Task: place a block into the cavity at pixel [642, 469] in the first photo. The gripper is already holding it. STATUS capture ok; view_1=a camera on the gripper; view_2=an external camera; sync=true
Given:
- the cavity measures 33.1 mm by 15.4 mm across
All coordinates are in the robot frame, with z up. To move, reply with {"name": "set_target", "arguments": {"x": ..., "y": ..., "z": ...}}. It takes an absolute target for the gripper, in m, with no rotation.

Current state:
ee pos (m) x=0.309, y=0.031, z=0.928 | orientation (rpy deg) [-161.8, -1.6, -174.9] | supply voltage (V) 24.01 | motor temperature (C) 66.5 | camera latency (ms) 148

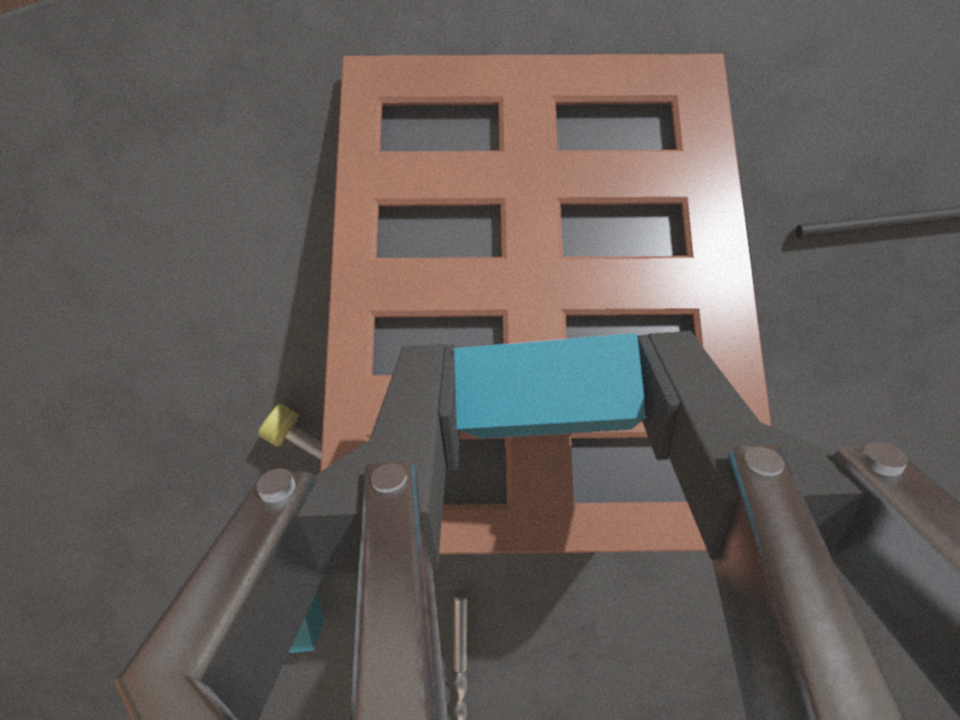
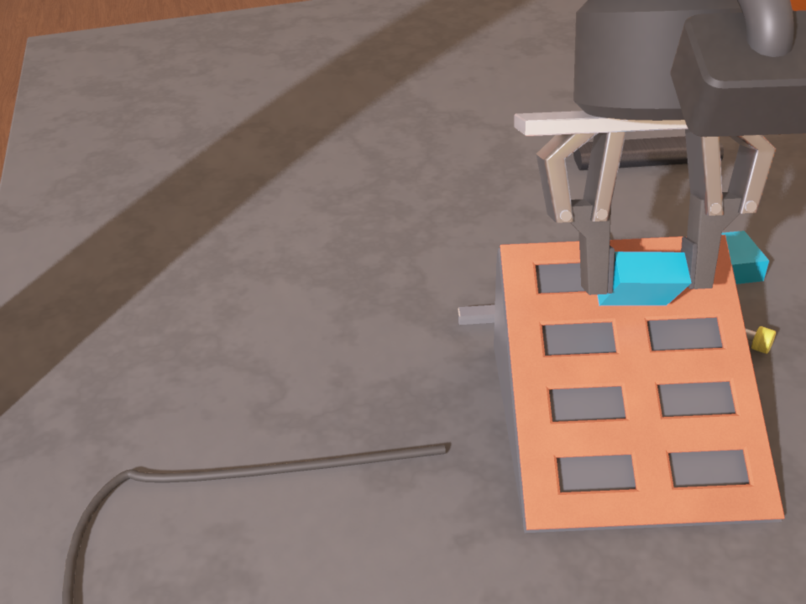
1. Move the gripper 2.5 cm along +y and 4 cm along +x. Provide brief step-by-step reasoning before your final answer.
Now at x=0.309, y=0.031, z=0.928
Move by x=0.040, y=0.025, z=0.000
x: 0.309 + 0.040 = 0.349
y: 0.031 + 0.025 = 0.056
z: 0.928 + 0.000 = 0.928
Final answer: {"name": "set_target", "arguments": {"x": 0.349, "y": 0.056, "z": 0.928}}
